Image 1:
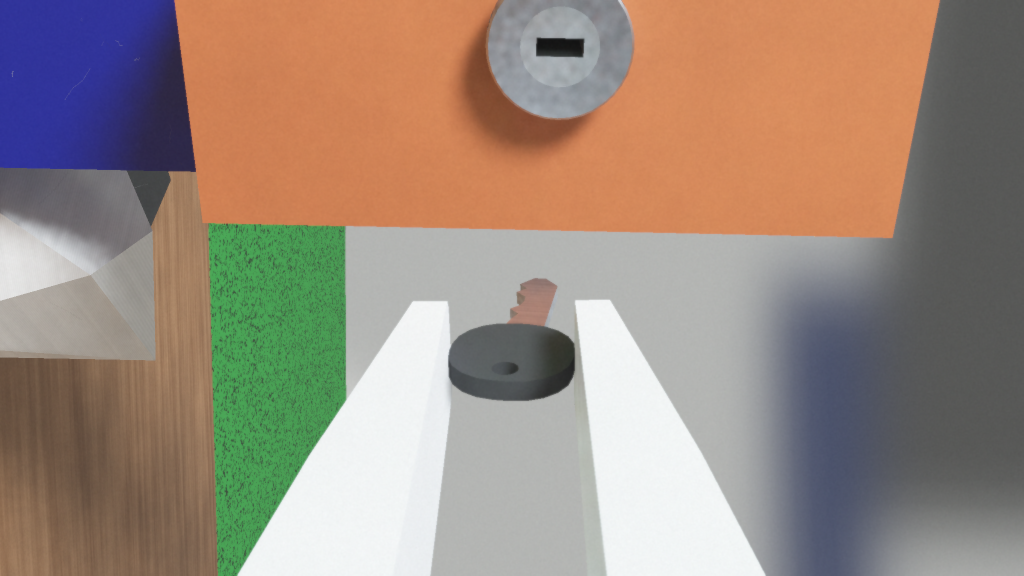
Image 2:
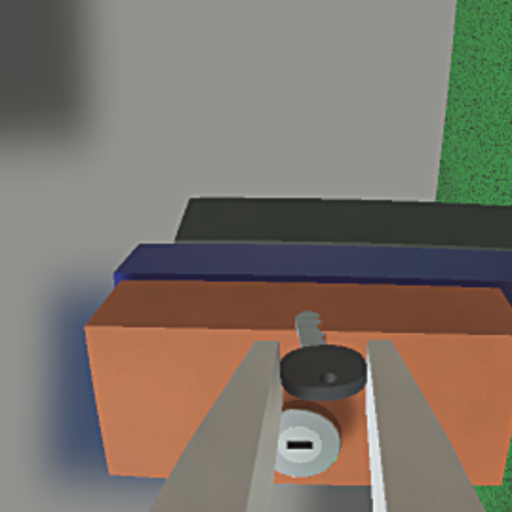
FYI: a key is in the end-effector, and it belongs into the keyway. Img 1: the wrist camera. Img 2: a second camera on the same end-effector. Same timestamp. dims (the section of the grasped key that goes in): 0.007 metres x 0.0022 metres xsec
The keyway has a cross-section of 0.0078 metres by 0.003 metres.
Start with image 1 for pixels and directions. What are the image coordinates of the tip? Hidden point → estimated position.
[540, 284]
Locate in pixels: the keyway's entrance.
[560, 47]
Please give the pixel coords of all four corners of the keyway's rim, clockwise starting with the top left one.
[536, 37], [584, 38], [583, 57], [535, 56]
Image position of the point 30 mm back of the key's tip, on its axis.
[511, 362]
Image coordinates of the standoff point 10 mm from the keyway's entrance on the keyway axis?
[562, 60]
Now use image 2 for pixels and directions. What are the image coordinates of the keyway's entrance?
[299, 444]
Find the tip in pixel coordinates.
[306, 315]
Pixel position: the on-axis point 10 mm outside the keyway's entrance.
[298, 465]
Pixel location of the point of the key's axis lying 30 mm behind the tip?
[323, 372]
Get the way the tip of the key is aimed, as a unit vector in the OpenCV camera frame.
[-0.15, -0.44, 0.89]
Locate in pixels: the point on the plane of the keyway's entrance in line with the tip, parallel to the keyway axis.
[307, 312]
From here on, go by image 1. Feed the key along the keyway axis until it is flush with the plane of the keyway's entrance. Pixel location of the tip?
[540, 280]
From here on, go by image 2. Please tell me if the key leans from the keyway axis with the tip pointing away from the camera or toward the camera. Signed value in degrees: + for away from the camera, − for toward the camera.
0
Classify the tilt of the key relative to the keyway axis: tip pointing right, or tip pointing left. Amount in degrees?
Left, 9°
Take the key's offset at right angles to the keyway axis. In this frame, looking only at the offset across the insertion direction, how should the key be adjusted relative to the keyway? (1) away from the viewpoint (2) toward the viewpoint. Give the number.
1
